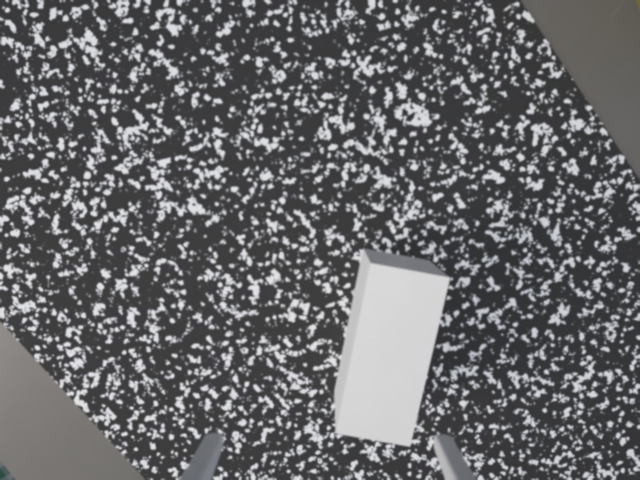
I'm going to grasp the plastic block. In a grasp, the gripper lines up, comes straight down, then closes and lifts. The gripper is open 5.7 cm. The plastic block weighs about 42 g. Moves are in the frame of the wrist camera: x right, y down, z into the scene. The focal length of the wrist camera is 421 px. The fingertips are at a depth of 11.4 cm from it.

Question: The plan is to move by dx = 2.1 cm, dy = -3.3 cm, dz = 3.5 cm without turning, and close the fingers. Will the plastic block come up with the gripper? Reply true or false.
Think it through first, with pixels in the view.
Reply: Open fingertips: (303, 300) and (465, 300)
Their height above the table: 2.0 cm
Way in: clear.
The fingers overlap it by 0.9 cm from their tips.
Width at the pads: 2.6 cm
Once gripped, the pads press on it about 5° from head-on.
Weight: about 42 g
Center of mass: (385, 341), 1.8 cm horizontally from the middle of where it's gripped
The pads can hold that.
Answer: true
